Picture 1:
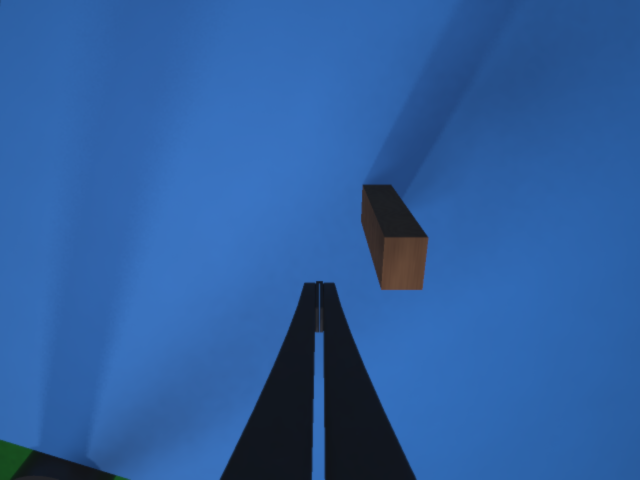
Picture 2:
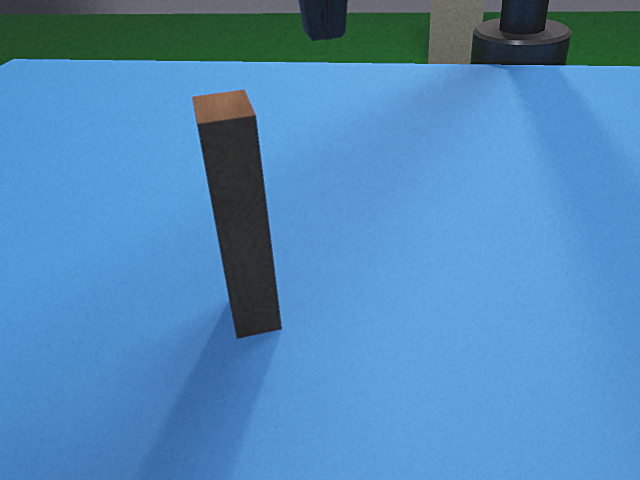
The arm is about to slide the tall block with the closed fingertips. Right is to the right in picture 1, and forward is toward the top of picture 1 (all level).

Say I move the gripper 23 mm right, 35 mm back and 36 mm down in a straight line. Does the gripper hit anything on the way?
No
